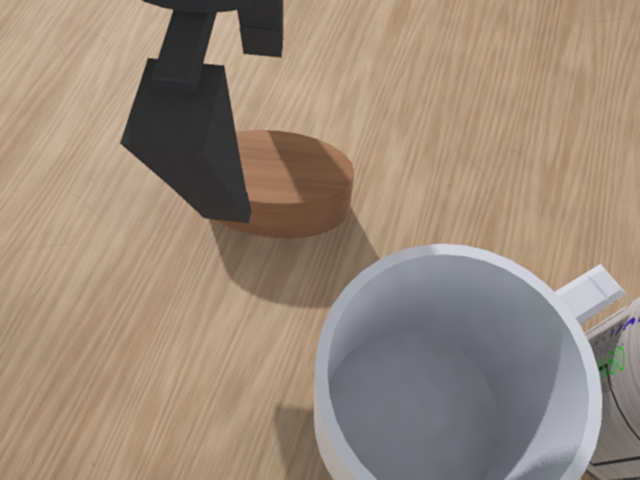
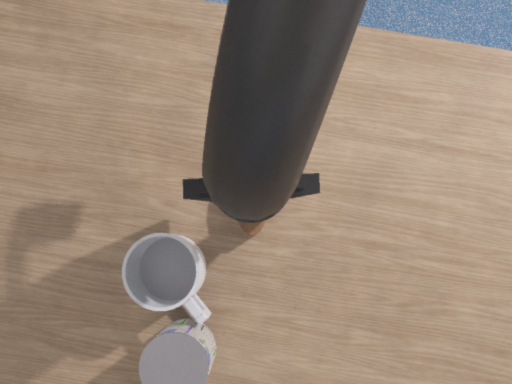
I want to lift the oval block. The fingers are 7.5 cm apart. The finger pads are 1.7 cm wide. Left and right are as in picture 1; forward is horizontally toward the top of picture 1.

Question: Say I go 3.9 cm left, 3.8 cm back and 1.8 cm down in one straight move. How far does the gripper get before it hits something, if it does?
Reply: All the way
